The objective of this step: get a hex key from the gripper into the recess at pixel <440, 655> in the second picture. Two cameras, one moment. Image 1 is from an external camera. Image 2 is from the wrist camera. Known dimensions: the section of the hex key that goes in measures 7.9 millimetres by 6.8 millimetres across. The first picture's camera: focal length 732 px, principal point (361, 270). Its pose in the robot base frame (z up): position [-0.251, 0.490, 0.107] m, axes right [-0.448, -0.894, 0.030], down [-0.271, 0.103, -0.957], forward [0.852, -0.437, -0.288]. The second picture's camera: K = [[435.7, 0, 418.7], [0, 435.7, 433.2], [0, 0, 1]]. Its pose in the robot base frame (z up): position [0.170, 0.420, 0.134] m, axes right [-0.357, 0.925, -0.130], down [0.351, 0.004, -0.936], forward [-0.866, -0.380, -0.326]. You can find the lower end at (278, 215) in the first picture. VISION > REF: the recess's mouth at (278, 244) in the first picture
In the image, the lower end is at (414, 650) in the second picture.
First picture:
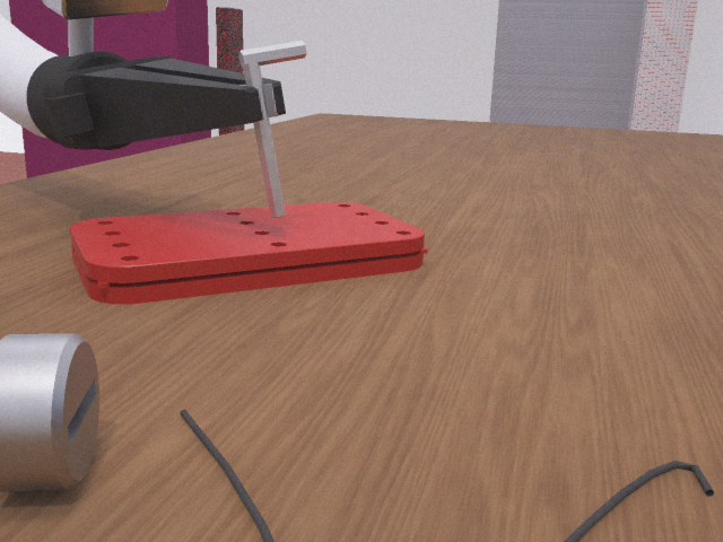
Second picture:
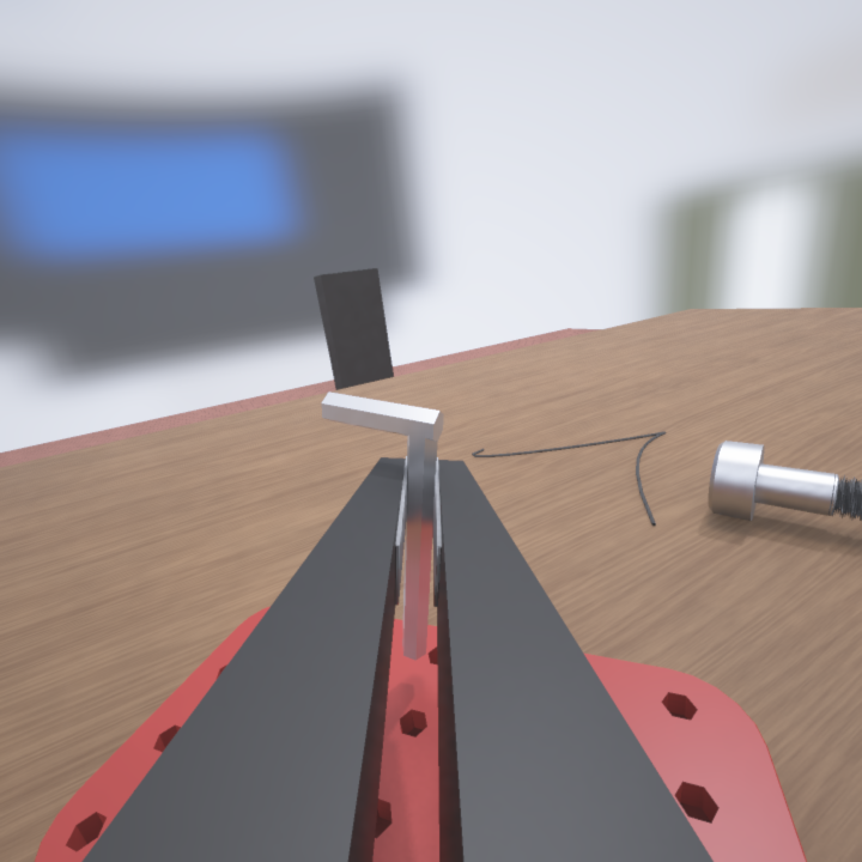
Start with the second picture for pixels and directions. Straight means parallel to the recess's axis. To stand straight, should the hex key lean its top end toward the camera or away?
away
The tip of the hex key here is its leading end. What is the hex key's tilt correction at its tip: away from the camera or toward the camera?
The tip needs 5° toward the camera.
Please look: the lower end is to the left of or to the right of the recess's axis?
Left
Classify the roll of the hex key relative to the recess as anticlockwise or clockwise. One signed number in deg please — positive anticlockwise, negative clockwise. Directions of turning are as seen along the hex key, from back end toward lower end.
-2
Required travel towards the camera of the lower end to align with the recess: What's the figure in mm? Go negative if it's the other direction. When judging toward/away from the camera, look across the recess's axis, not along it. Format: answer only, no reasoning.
-7.3
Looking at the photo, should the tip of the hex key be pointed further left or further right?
It should be pointed further right.
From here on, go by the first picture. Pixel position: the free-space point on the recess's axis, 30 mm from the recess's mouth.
(278, 182)
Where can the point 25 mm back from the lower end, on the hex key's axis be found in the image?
(269, 165)
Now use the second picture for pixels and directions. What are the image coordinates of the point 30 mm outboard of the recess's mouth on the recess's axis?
(428, 580)
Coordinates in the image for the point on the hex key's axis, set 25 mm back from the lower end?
(416, 586)
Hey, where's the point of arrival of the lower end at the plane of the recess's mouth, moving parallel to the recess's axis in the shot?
(419, 678)
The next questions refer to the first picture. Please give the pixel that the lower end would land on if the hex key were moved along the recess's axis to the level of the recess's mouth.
(278, 238)
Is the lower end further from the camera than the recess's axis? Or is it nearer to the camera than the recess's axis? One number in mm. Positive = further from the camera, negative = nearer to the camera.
+10.7
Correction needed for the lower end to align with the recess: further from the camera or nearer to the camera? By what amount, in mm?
10.7 mm nearer
